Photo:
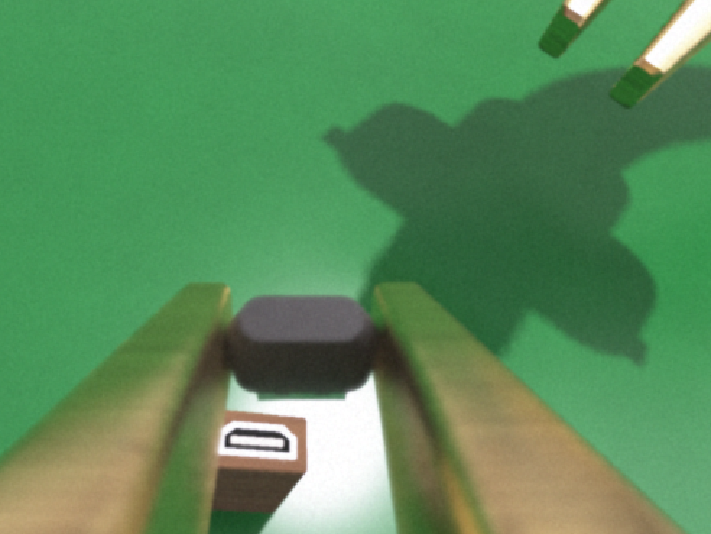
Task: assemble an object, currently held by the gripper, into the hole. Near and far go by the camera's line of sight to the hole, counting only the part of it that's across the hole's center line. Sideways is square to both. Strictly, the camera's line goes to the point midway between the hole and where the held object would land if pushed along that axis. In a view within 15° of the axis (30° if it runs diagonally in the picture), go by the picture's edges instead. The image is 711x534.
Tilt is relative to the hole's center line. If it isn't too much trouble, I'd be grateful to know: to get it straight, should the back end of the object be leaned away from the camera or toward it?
Away
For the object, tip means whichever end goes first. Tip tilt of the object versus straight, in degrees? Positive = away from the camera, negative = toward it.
+12°
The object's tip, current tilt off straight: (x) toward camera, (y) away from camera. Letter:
y
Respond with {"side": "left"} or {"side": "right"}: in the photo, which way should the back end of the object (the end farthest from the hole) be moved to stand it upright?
{"side": "right"}
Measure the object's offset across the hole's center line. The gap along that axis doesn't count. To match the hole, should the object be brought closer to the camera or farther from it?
Farther
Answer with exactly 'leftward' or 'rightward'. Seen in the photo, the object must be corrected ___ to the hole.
leftward
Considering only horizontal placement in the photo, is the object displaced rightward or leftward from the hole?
It's displaced rightward.
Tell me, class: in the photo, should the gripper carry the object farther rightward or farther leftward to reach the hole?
It should carry it farther leftward.
